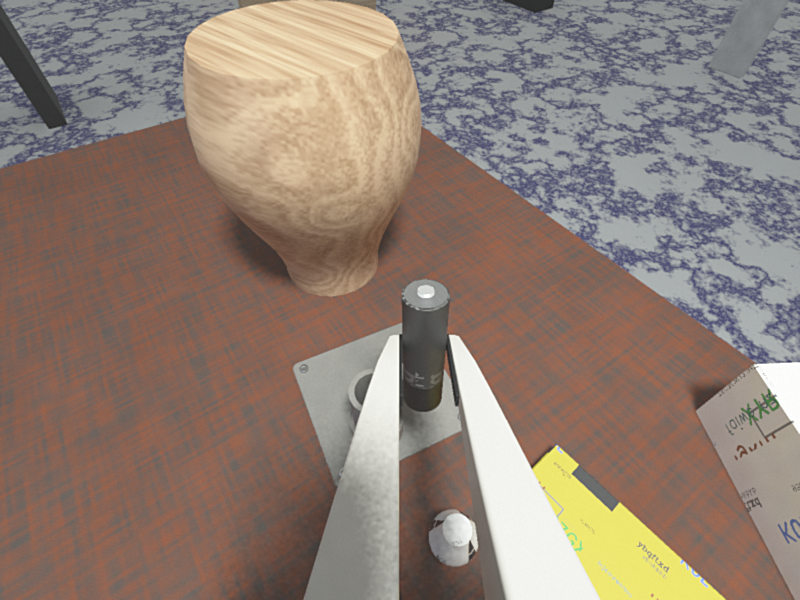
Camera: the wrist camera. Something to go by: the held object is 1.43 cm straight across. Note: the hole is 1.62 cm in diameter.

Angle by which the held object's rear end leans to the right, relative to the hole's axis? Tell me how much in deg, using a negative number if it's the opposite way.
-1
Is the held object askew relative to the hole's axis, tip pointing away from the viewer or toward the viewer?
toward
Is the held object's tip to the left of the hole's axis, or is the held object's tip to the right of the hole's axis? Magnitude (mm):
right, 19 mm
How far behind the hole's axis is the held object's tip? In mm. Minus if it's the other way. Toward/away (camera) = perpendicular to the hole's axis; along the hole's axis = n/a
-11
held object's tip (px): [422, 396]
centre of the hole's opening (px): [373, 390]
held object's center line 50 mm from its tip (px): [425, 293]
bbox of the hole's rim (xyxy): [354, 373, 393, 408]
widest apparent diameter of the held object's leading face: 39 px
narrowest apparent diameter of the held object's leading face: 32 px
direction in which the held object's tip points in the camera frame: [0.02, 0.75, 0.66]
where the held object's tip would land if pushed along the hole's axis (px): [420, 414]
